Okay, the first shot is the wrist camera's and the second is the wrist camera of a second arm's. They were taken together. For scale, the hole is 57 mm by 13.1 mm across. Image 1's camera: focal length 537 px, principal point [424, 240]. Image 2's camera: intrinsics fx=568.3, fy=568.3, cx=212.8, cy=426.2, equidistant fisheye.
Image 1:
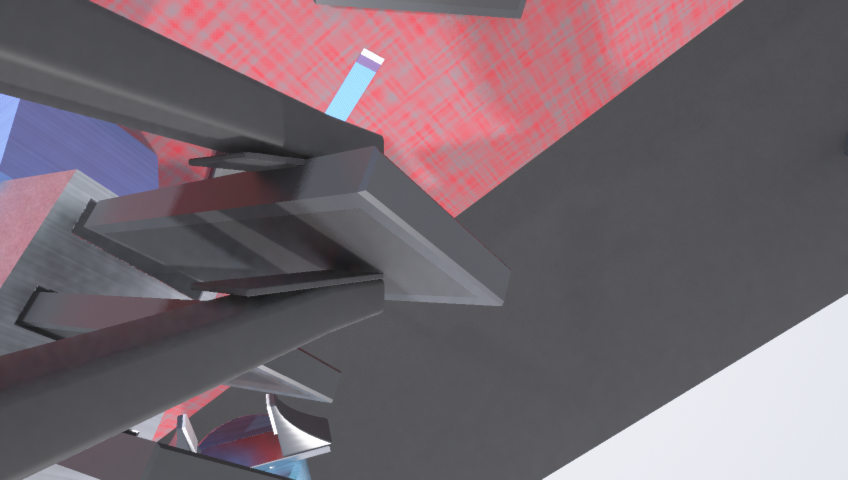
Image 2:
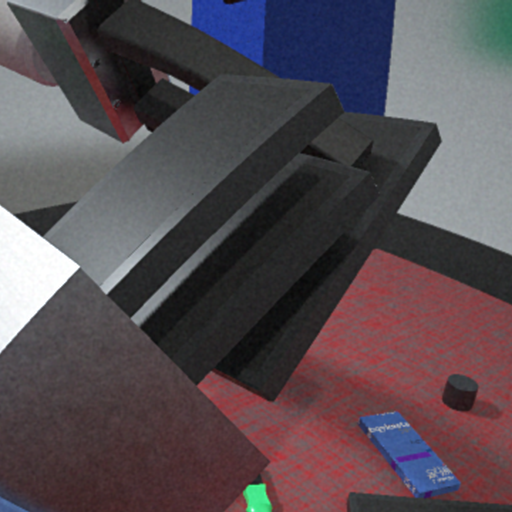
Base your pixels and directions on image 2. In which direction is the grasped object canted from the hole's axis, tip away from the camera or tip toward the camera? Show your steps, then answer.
Tip at [212, 369]
50 mm back along its center line: [285, 263]
If it were straight, that would be at [303, 275]
The difference has a component of 2.1 px away from the camera
At about 0.79 px/mm, that's 2.1 / 0.79 = 2.7 mm
Its back end leans asin(2.7 / 50) = 3° that way, so its tip points toward the camera
Final answer: toward

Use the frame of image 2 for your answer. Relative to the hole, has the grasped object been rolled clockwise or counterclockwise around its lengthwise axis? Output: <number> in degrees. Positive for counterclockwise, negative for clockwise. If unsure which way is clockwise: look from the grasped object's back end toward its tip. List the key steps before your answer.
Across its tip, its midline runs from [169, 347] to [264, 396]
Matched to the hole, that would run from [170, 348] to [262, 395]
So it's rolled about 2° counterclockwise
Final answer: 2

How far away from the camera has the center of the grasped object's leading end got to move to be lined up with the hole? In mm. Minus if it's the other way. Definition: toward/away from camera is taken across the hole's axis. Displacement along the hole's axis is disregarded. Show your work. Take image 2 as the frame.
Image 2: tip at [212, 369], hole at [195, 393]
Image 1: tip at [162, 249], hole at [149, 255]
Let g be the gap along the axis, d the offset away from image 2's camera, and s the offset to the right in image 2
s ≈ -1.2 mm
In image 2 it looks 10.6 mm out along the axis: 1.0 g - 0.03 d = 10.6
In image 1 it looks -2.1 mm across the axis (down is positive): -0.96 d - 0.28 s = -2.1
Solving: g = 10.7 mm, d = 2.5 mm
Final answer: -2.5

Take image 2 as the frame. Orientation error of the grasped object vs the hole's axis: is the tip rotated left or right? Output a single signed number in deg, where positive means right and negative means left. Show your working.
Tip at [212, 369]
50 mm back along its center line: [285, 263]
If it were straight, that would be at [303, 275]
The difference has a component of 20.5 px left
At about 2.63 px/mm, that's 20.5 / 2.63 = 7.8 mm
Its back end leans asin(7.8 / 50) = 9° that way, so its tip points right
Final answer: 9

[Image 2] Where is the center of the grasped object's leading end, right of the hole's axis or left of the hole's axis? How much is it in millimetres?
1.2 mm left

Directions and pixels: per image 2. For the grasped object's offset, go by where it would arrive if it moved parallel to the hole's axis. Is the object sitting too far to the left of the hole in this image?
Yes

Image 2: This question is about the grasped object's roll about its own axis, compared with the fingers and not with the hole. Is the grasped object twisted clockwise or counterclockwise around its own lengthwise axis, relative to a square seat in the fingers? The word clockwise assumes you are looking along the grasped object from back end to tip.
clockwise
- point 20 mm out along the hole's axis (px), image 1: [182, 254]
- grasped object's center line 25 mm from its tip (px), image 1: [196, 248]
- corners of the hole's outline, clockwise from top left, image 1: [91, 199], [210, 273], [198, 301], [71, 231]
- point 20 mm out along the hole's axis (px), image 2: [233, 353]
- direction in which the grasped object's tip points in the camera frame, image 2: [-0.56, 0.83, -0.05]
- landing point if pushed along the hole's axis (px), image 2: [192, 391]
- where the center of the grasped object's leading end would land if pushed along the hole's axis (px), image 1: [145, 249]
